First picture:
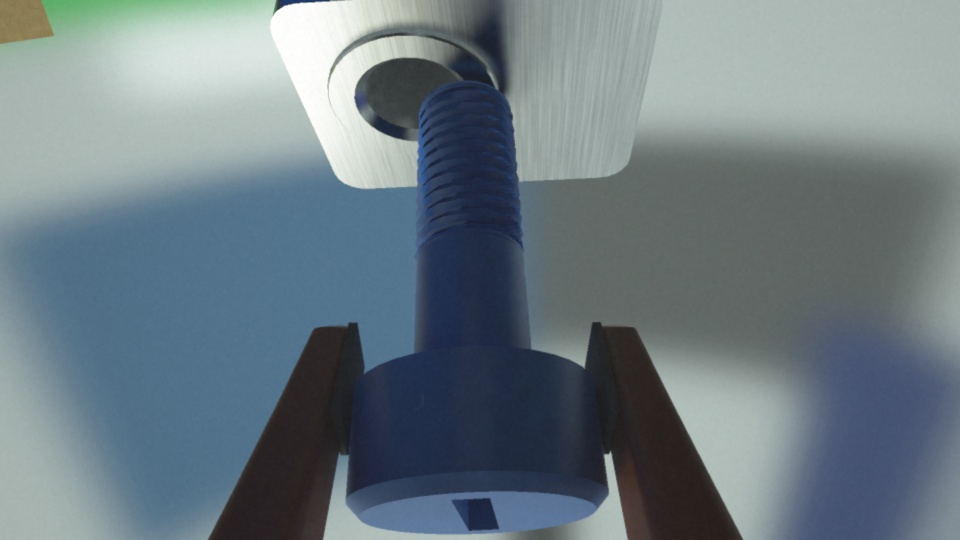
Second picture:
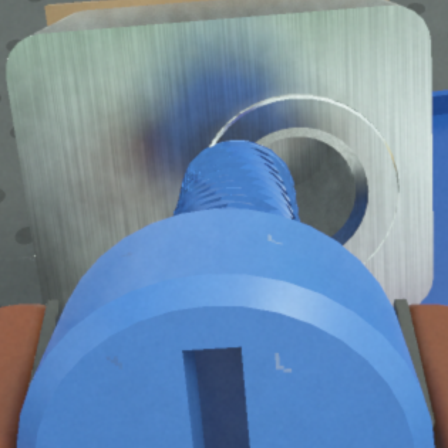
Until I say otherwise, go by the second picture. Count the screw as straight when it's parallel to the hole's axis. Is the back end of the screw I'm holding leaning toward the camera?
No.

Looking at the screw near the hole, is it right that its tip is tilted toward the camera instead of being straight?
Yes

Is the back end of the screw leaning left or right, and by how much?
Left, 2°

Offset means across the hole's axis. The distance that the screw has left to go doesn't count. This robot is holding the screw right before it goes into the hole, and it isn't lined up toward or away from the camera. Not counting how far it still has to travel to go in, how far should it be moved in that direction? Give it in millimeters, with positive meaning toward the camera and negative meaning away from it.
-3.1 mm

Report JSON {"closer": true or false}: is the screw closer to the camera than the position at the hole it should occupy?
{"closer": true}

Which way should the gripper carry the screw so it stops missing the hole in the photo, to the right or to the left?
It should carry it to the right.

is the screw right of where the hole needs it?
no
